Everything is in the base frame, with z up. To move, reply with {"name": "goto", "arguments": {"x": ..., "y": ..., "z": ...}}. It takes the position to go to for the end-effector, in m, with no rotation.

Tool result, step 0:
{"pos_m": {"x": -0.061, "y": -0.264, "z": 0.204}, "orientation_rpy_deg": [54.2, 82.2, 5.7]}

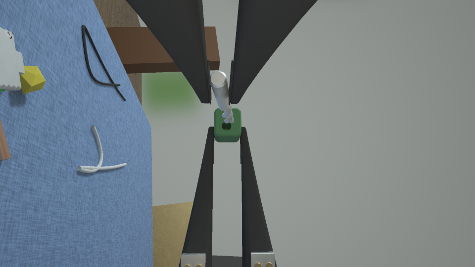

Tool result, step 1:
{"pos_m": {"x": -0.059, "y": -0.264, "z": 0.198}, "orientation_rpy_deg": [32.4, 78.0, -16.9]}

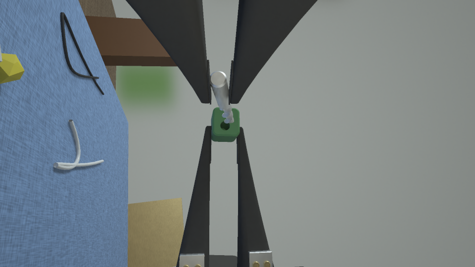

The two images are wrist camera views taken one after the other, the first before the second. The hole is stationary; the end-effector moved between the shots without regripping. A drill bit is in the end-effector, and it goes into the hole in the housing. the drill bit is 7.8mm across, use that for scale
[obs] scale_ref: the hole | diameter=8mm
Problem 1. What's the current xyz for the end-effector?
{"x": -0.059, "y": -0.264, "z": 0.198}
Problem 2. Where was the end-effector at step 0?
{"x": -0.061, "y": -0.264, "z": 0.204}
